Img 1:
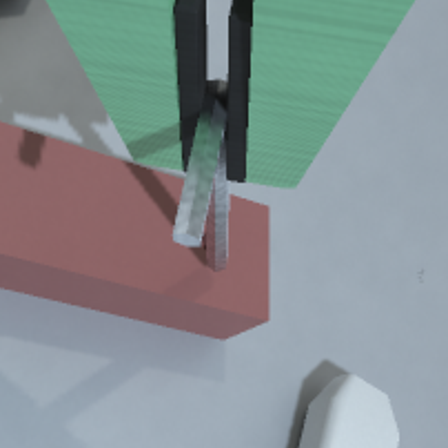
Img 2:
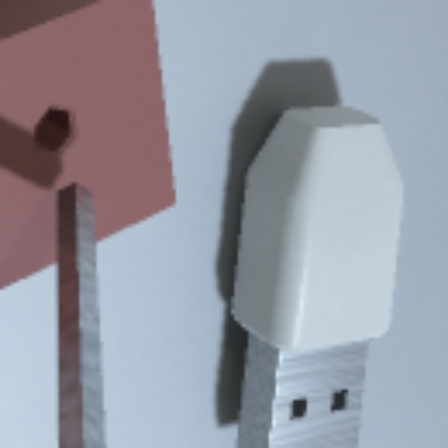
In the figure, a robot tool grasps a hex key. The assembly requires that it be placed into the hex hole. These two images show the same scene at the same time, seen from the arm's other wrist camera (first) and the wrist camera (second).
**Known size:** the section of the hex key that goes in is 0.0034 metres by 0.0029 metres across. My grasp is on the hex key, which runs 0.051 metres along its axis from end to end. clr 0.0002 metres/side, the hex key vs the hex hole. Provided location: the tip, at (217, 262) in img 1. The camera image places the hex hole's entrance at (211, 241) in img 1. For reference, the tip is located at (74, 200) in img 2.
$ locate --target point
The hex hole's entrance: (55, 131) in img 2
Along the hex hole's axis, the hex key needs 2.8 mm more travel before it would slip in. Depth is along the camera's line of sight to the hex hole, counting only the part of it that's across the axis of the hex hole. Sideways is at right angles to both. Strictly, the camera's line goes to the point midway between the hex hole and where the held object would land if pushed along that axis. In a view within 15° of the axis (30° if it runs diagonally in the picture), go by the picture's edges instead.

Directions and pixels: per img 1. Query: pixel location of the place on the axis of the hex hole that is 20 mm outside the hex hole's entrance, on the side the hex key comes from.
(289, 198)
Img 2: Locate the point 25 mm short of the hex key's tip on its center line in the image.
(80, 402)
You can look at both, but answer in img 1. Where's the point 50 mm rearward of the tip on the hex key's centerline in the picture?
(217, 94)
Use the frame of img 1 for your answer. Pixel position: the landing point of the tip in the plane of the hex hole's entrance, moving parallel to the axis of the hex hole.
(207, 267)
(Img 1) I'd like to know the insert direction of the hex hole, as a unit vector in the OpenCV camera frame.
[-0.56, 0.38, 0.73]
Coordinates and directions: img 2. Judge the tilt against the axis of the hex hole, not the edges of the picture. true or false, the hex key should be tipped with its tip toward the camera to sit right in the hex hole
true
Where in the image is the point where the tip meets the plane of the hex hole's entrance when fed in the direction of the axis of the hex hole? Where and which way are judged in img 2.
(55, 188)
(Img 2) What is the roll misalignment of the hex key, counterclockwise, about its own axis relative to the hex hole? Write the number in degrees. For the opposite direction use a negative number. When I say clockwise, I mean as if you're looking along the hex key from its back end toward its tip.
-9
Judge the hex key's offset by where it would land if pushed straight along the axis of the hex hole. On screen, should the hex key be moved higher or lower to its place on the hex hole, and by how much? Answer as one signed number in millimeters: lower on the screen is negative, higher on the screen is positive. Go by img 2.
+3.7 mm
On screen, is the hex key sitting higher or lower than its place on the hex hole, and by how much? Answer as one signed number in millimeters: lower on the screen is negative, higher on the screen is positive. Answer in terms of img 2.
-3.7 mm
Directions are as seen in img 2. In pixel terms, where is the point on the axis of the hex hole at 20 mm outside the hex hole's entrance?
(211, 227)
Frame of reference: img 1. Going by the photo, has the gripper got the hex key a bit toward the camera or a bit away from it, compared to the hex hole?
A bit toward the camera, 3.2 mm.
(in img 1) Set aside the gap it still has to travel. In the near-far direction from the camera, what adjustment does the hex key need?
Move it farther from the camera.
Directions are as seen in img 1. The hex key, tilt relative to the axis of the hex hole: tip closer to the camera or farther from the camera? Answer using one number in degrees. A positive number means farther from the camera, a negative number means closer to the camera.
28
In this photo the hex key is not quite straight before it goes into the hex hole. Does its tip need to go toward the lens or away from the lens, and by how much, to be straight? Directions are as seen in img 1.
Toward the lens, 28°
